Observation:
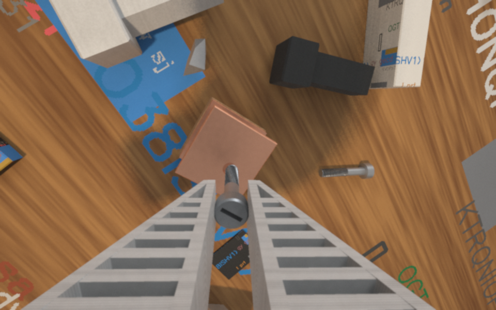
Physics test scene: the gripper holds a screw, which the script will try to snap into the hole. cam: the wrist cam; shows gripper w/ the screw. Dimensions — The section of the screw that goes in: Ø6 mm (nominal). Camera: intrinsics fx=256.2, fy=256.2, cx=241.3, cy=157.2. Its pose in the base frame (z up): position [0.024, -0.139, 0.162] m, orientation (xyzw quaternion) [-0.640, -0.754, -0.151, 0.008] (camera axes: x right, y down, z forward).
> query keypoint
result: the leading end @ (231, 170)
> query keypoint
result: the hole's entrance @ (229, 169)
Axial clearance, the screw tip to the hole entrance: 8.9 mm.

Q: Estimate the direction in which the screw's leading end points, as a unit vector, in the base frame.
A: [-0.13, 0.15, -0.98]
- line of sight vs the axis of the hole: 22°

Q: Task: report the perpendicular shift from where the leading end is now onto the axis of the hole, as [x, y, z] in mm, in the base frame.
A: [2.9, 0.3, -0.3]
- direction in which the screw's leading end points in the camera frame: [-0.03, -0.32, 0.95]

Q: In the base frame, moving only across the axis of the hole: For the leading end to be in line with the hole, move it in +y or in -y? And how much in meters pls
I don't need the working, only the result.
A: +y, 0.0003 m

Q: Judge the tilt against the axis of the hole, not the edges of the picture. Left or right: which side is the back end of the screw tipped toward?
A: Left

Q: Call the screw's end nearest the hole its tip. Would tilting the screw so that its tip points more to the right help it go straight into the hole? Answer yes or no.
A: no
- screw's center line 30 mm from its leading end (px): (231, 201)

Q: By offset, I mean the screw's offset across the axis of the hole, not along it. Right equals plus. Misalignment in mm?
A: 0.9 mm

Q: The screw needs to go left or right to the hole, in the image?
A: Left

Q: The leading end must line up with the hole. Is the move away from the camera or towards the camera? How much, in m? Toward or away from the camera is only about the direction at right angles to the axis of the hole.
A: away, 0.0027 m

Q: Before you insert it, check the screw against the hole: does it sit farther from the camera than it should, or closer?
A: Closer
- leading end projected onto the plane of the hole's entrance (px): (230, 163)

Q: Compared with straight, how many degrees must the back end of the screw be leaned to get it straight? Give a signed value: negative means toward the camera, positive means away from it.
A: +2°
